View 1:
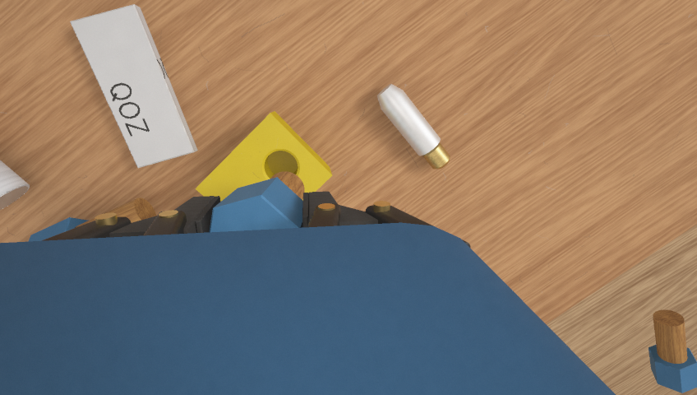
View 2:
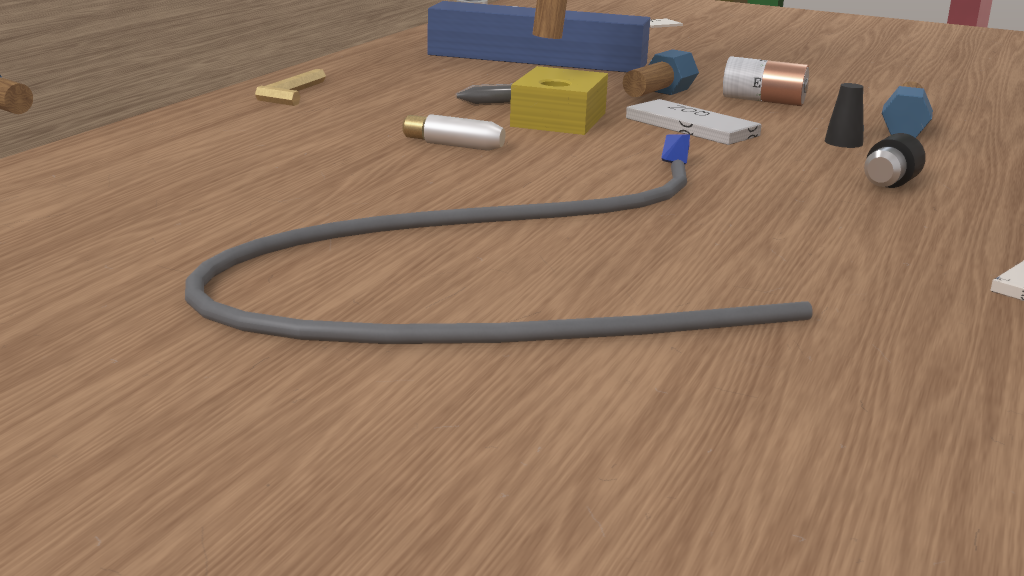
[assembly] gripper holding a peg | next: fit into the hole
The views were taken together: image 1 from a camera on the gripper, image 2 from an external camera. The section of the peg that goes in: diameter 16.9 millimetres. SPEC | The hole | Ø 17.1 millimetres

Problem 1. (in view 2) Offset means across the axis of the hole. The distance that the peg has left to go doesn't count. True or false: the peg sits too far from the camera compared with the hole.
True

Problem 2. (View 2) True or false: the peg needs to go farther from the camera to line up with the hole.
False

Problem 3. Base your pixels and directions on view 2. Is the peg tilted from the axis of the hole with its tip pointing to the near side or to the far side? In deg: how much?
near side, 3°

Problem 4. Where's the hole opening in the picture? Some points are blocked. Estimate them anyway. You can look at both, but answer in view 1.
(280, 167)

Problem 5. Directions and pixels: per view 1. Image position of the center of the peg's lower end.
(285, 189)

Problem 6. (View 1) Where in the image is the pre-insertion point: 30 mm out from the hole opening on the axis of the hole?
(275, 180)

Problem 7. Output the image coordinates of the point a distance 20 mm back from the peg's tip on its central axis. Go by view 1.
(277, 202)

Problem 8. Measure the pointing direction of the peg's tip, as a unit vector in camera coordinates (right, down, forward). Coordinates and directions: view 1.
[-0.01, -0.27, 0.96]

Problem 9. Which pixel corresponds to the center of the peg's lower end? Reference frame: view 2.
(547, 36)

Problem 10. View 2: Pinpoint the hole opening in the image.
(555, 82)

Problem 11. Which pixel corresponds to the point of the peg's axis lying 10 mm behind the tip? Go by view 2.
(549, 18)

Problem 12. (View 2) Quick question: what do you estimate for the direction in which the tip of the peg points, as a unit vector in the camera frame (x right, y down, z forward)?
[-0.13, 0.93, 0.35]

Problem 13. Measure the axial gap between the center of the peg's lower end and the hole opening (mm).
26 mm

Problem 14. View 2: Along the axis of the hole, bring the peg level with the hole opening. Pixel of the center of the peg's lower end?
(545, 81)

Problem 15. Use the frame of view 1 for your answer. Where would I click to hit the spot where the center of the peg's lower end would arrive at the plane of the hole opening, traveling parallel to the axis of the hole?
(288, 177)

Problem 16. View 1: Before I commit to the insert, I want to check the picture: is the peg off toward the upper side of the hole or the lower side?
It's off toward the lower side in the picture.

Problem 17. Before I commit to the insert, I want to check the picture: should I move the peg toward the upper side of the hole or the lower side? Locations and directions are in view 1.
Move it toward the upper side in the picture.

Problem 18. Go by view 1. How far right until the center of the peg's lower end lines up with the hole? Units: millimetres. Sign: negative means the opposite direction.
-4
